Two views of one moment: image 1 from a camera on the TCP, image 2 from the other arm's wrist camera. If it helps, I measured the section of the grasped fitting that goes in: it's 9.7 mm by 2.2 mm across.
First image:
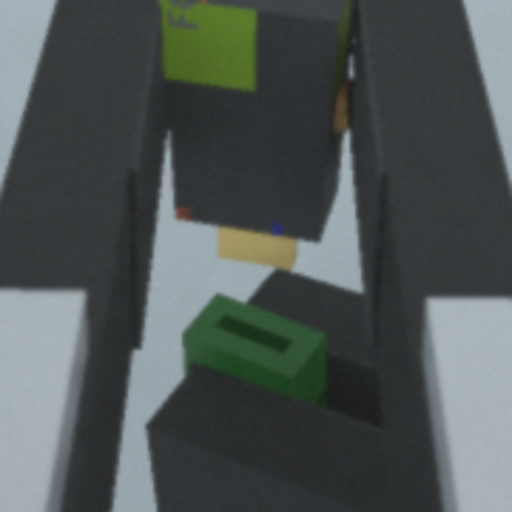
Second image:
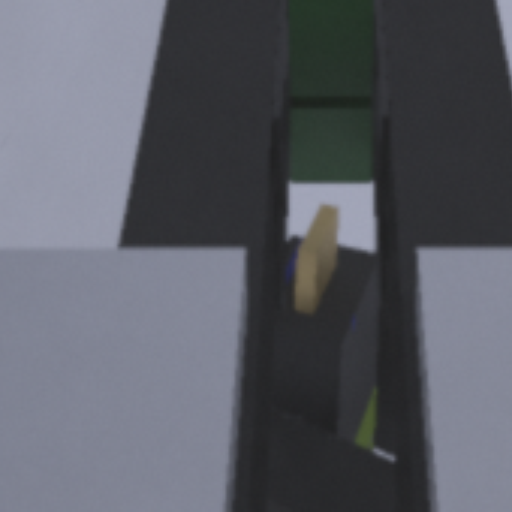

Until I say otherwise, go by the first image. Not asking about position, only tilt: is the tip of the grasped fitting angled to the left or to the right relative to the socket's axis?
Left
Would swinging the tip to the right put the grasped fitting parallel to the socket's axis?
Yes
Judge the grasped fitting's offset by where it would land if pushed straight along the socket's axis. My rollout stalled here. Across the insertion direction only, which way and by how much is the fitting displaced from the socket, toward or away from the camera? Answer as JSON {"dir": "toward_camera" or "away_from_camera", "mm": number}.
{"dir": "away_from_camera", "mm": 1}
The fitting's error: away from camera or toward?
Away from the camera.
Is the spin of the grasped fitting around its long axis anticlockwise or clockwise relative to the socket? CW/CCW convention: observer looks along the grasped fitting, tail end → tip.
Anticlockwise
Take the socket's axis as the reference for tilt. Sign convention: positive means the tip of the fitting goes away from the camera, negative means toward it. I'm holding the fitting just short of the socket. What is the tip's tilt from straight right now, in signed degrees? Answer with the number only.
-2.7
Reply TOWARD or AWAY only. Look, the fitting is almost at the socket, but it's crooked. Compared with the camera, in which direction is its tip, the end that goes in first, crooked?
TOWARD
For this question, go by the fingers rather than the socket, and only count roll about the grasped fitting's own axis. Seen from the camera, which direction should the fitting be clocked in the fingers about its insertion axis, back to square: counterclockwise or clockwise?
counterclockwise
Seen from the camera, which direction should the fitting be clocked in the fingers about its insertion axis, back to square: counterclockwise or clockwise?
counterclockwise
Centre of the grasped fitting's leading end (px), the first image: [257, 258]
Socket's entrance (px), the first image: [253, 333]
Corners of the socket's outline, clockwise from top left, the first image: [224, 313], [293, 340], [283, 353], [214, 326]
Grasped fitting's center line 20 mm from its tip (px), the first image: [259, 121]
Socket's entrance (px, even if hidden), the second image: [331, 142]
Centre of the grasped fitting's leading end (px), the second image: [319, 226]
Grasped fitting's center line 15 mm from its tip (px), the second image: [312, 336]
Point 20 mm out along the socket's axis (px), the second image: [331, 293]
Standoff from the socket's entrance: 11 mm
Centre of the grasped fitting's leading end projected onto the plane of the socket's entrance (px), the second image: [319, 142]
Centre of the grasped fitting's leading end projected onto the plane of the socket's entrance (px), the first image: [258, 326]
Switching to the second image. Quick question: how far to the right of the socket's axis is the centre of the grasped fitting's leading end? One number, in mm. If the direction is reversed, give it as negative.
-1
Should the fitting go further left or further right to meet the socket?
right
